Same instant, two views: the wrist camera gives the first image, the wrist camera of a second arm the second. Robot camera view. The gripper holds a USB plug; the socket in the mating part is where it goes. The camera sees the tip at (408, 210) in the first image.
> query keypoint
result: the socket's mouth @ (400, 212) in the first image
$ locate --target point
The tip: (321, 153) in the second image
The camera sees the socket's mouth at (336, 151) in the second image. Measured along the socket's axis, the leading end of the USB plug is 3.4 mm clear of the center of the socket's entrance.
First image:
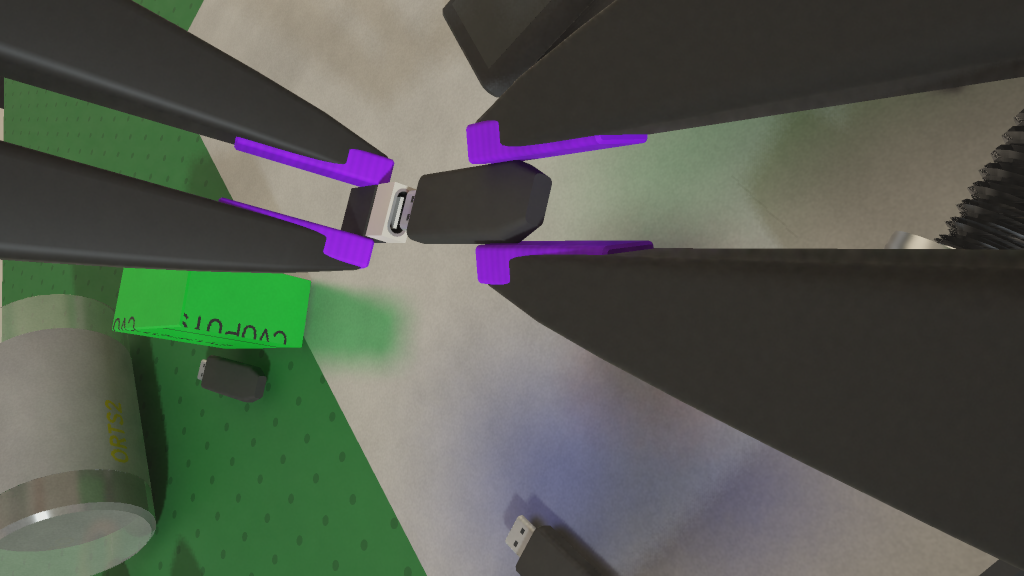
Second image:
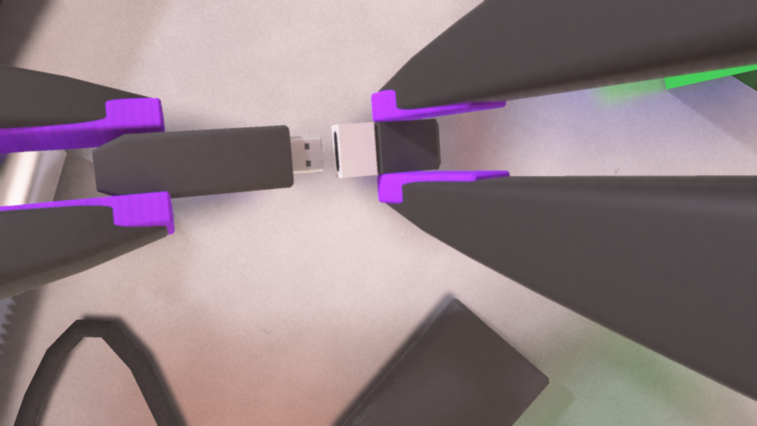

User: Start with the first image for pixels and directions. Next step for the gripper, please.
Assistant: It's lined up and straight, so slide it straight in.
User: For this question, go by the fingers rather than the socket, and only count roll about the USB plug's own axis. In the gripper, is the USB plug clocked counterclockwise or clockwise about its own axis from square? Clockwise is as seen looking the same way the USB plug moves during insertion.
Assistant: Clockwise
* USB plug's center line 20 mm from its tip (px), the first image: (458, 206)
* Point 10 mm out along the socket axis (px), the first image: (423, 210)
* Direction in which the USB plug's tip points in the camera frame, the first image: [-0.55, -0.04, 0.83]
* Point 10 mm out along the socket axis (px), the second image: (291, 154)
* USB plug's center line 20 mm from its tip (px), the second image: (226, 161)
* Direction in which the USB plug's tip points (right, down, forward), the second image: [0.95, -0.10, 0.31]
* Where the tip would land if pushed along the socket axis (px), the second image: (336, 152)
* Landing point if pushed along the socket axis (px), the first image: (400, 211)
